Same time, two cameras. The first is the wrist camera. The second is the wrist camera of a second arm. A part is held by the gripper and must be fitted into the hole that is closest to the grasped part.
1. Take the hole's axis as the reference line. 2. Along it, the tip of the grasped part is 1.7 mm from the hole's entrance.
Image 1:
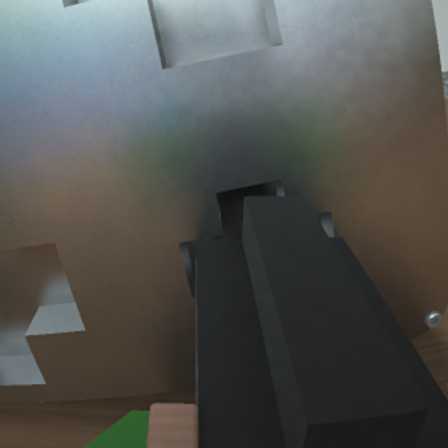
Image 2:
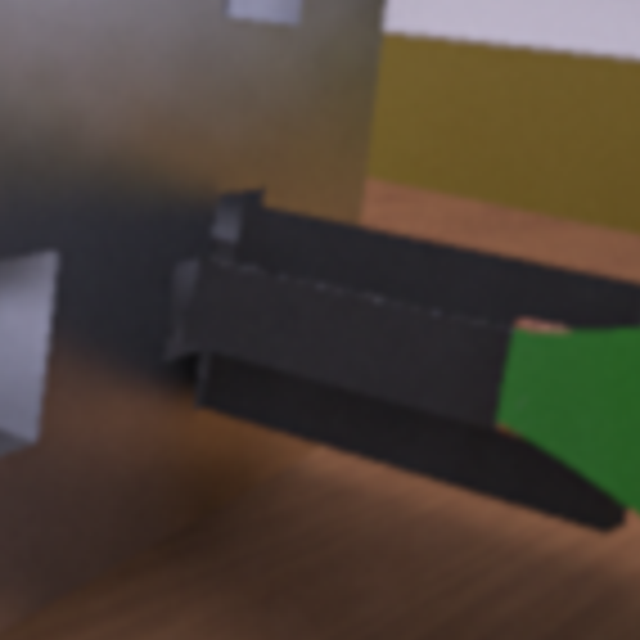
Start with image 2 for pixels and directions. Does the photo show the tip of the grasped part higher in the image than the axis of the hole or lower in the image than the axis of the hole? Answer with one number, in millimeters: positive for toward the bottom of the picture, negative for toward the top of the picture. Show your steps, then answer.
Tip at [242, 306], hole at [230, 295]
Gap along the axis ≈ 1.7 mm
Pushed straight in, it lands at [234, 304]
Its miss has a component of 7.3 px toward the bottom of the picture
Scale that way ≈ 5.6 px/mm
Offset = 7.3 / 5.6 = 1.3 mm
Answer: 1.3
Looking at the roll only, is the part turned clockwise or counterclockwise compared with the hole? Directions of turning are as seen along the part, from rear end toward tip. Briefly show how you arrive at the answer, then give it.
Across its tip, its midline runs from [219, 407] to [264, 207]
Matched to the hole, that would run from [230, 405] to [253, 206]
So it's rolled about 12° clockwise
Answer: clockwise
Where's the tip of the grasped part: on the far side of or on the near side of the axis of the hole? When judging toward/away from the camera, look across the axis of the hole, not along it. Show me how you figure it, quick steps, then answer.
Image 2: tip at [242, 306], hole at [230, 295]
Image 1: tip at [268, 264], hole at [260, 256]
Let g be the gap along the axis, d the offset away from image 2's camera, and s the offset downward in image 2
s ≈ 1.3 mm
In image 2 it looks 2.5 mm out along the axis: 0.87 g + 0.49 d = 2.5
In image 1 it looks 1.4 mm across the axis (right is positive): 0.93 d - 0.36 s = 1.4
Solving: g = 1.7 mm, d = 2.0 mm
Answer: far side
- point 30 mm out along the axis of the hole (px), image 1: [280, 324]
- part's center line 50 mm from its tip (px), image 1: [310, 405]
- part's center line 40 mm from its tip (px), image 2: [447, 358]
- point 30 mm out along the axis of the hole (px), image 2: [380, 333]
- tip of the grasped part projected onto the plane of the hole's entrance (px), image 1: [267, 261]
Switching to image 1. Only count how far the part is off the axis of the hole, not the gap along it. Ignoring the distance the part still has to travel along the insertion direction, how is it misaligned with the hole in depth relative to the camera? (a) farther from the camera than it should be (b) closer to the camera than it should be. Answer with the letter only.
a
